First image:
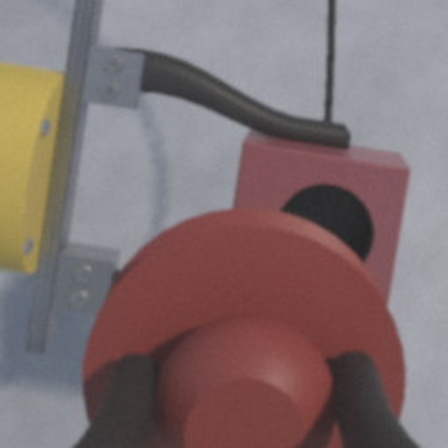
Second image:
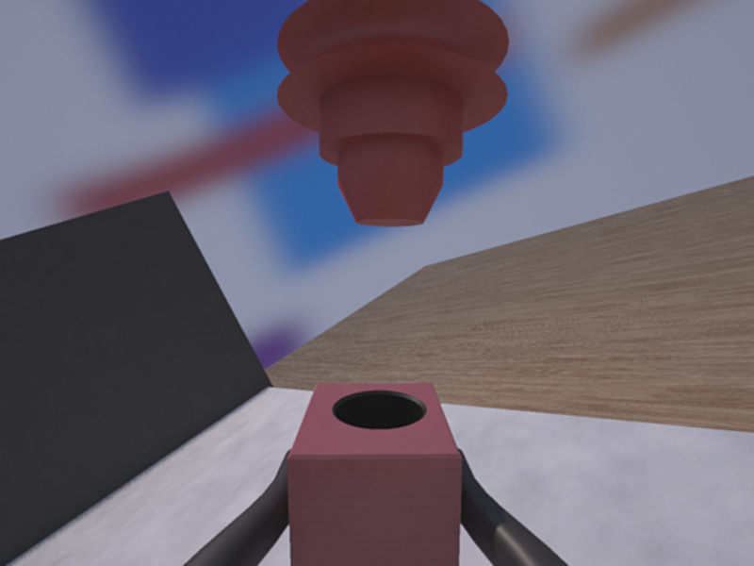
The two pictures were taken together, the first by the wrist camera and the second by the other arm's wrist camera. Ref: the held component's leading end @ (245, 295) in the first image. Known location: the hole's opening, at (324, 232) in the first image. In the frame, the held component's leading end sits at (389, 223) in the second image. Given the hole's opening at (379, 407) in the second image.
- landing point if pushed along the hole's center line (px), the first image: (262, 230)
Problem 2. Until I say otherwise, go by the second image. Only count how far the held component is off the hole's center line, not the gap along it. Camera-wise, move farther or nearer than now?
Farther
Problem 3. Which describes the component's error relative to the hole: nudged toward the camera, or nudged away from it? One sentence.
It's nudged toward the camera.
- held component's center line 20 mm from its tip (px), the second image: (390, 140)
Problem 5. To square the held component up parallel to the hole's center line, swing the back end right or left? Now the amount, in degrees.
0.7° left
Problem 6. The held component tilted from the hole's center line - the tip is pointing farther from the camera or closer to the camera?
closer
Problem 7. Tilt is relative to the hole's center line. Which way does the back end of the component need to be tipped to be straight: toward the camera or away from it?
The back end needs to be tipped toward the camera.
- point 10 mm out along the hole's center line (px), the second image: (379, 375)
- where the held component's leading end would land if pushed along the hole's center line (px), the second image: (389, 436)
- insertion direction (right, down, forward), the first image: [0.06, -0.04, 1.00]
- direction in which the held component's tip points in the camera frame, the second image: [-0.01, 1.00, 0.03]
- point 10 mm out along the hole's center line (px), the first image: (324, 242)
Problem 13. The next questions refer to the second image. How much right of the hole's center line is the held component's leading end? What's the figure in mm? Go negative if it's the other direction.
3
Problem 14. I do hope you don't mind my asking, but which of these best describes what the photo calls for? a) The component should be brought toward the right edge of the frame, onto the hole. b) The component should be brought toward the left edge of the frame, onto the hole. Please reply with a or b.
b
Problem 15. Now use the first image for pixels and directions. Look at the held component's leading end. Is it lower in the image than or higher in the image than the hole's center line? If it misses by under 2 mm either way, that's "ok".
ok
